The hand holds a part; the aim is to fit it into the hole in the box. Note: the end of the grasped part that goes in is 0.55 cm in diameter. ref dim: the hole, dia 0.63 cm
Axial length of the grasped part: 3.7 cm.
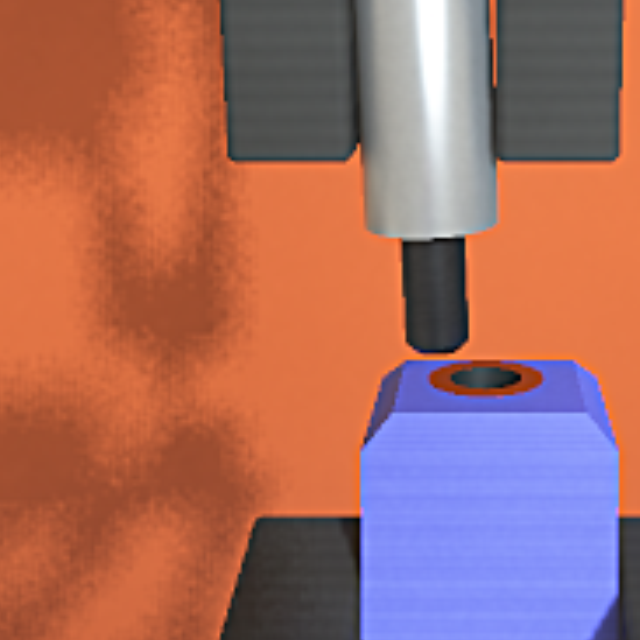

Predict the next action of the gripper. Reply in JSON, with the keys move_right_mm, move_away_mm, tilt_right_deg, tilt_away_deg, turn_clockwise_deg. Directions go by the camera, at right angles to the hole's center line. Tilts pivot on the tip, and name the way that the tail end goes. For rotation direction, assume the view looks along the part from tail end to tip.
{"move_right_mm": 4.1, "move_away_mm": 0.1, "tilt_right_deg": 2, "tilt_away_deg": 3, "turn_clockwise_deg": 0}

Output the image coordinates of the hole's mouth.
[485, 378]

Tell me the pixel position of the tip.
[437, 348]

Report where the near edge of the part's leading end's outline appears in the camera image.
[437, 355]

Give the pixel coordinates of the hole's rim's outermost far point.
[485, 367]

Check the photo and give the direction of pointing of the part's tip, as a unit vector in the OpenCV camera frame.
[0.04, 0.99, 0.16]

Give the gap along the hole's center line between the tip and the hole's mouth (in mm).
2.7 mm

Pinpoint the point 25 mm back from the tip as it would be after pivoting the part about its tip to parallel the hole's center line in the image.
[436, 56]
